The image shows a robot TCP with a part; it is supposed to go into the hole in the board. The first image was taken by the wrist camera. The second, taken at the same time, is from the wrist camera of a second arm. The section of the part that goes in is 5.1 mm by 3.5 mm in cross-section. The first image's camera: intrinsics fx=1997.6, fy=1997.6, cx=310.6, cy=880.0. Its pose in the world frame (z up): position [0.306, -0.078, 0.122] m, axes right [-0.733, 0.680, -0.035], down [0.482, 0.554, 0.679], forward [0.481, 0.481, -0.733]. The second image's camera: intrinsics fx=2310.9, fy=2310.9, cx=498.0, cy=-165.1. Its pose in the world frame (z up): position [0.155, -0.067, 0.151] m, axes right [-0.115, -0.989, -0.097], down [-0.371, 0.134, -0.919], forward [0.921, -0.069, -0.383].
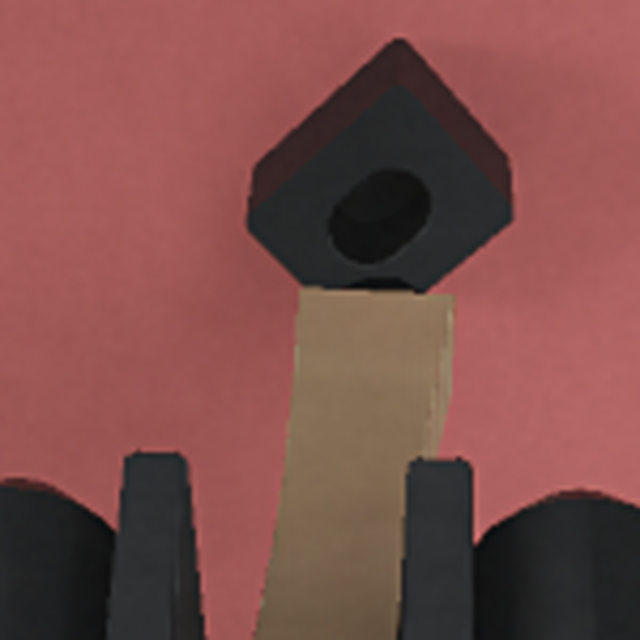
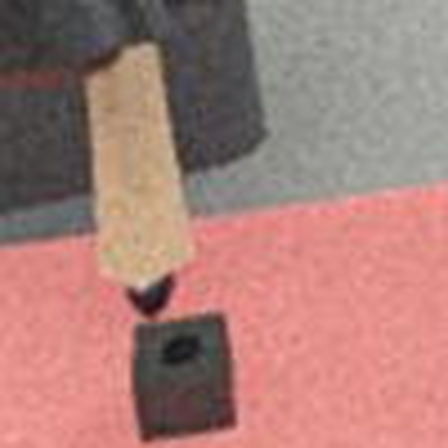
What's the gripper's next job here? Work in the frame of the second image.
Swing the part's tail end 3° to the left and 2° toward the viewer, pivoting on its tip. Twist it 43° anticlockwise, as seen from its tail end. Shift the part 1.6 mm to the right and 1.5 mm toward the viewer. Then guide it straight in.
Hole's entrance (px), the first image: (379, 219)
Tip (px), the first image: (383, 295)
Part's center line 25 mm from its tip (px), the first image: (337, 596)
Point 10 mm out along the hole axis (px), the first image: (377, 317)
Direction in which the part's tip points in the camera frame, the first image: [0.10, -0.68, 0.73]
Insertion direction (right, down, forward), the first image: [0.03, -0.68, 0.73]
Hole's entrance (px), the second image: (179, 349)
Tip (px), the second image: (153, 311)
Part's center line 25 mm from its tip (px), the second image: (122, 62)
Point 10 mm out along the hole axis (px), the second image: (162, 255)
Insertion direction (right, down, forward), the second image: [0.10, 0.92, 0.38]
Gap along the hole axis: 3.5 mm
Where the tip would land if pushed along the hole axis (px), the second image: (159, 344)
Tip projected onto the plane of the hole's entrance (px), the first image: (384, 262)
